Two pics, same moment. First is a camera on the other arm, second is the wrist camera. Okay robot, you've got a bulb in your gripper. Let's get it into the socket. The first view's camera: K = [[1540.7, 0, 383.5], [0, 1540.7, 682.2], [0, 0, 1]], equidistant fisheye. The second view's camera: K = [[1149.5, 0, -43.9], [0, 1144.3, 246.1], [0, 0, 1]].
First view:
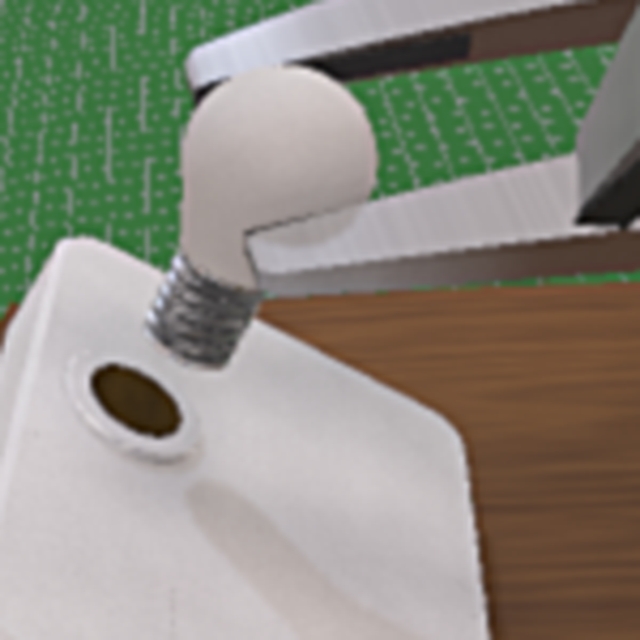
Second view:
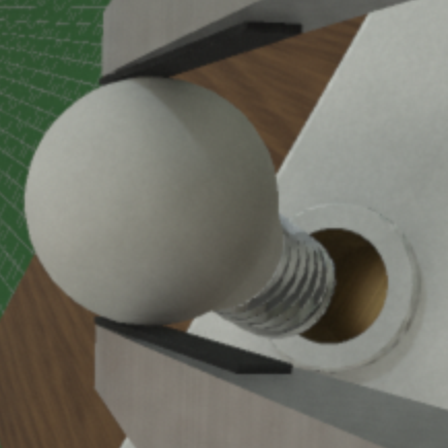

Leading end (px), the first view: (184, 345)
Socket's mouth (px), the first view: (136, 400)
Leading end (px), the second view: (282, 286)
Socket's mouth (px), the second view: (329, 285)
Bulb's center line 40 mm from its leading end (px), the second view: (93, 166)
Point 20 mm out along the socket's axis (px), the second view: (254, 263)
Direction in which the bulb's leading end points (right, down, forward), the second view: [0.66, 0.32, 0.68]
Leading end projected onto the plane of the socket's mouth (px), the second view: (329, 299)
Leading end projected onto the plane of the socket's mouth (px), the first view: (141, 409)

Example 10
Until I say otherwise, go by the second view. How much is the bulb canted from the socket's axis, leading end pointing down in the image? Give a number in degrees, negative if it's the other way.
9

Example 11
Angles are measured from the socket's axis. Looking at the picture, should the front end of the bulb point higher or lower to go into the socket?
higher

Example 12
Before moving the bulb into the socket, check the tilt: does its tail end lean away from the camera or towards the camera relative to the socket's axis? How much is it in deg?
Away, 3°

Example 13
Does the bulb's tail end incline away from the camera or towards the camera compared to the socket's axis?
Away

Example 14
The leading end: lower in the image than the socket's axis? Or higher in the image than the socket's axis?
Lower

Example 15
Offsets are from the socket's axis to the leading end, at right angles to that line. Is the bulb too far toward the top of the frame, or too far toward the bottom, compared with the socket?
Too far toward the bottom

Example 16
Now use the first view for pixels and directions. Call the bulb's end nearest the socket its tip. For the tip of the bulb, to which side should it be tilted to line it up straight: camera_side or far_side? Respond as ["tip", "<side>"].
["tip", "far_side"]

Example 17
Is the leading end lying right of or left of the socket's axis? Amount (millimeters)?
Right, 1 mm

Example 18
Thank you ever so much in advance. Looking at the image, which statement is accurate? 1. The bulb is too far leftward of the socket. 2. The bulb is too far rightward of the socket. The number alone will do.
2
